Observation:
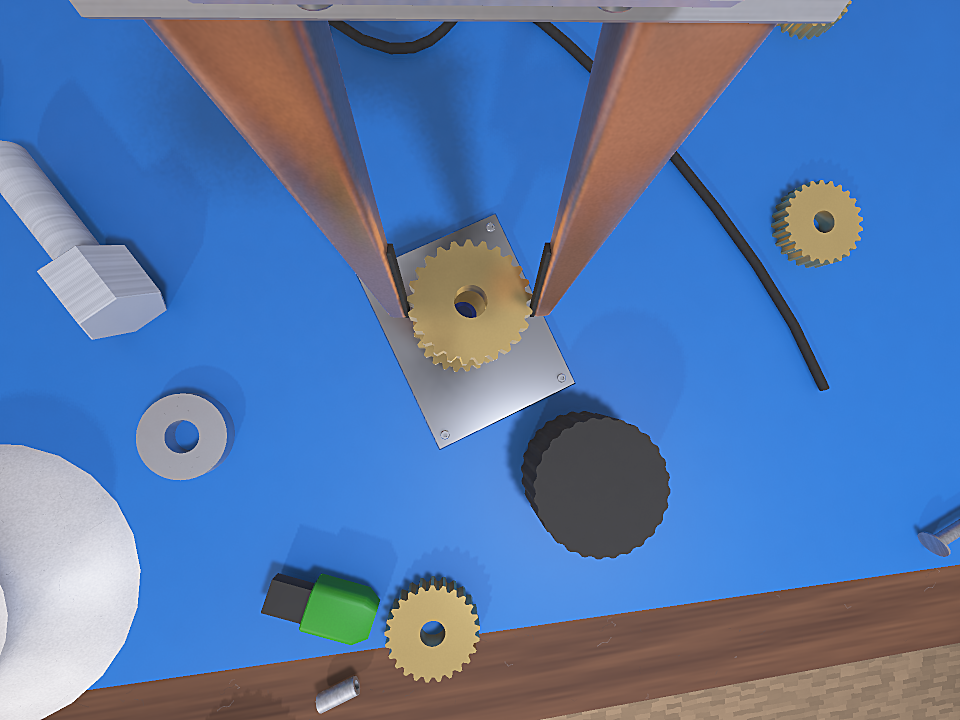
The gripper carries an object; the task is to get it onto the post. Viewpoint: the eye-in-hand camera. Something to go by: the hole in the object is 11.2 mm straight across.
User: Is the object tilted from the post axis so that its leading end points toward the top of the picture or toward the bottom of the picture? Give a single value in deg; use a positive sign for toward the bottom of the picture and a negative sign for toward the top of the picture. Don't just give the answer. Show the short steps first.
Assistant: Leading end at (469, 306)
10 mm back along its center line: (471, 300)
If it were straight, that would be at (470, 301)
The difference has a component of 1.3 px toward the top of the picture
At about 3.02 px/mm, that's 1.3 / 3.02 = 0.4 mm
Its tail end leans asin(0.4 / 10) = 2° that way, so its leading end points toward the bottom of the picture
Answer: 2

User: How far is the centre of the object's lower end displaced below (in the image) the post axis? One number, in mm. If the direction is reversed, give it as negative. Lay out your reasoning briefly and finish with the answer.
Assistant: Leading end at (469, 306), post at (463, 314)
Gap along the axis ≈ 6.5 mm
Pushed straight on, it lands at (468, 309)
Its miss has a component of 5.5 px toward the top of the picture
Scale that way ≈ 2.7 px/mm
Offset = 5.5 / 2.7 = 2.0 mm
Answer: -2.0

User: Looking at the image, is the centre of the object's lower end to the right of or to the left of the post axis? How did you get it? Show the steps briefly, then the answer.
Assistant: Leading end at (469, 306), post at (463, 314)
Gap along the axis ≈ 6.5 mm
Pushed straight on, it lands at (468, 309)
Its miss has a component of 5.1 px right
Scale that way ≈ 2.71 px/mm
Offset = 5.1 / 2.71 = 1.9 mm
Answer: Right

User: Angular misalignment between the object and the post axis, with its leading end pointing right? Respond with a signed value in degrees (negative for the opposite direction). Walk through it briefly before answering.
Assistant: Leading end at (469, 306)
10 mm back along its center line: (471, 300)
If it were straight, that would be at (470, 301)
The difference has a component of 0.1 px right
At about 3.03 px/mm, that's 0.1 / 3.03 = 0.0 mm
Its tail end leans asin(0.0 / 10) = 0° that way
Answer: 0
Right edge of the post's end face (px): (472, 314)
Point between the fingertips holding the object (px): (470, 312)
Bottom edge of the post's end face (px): (463, 323)
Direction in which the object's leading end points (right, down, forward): [-0.09, 0.07, 0.99]
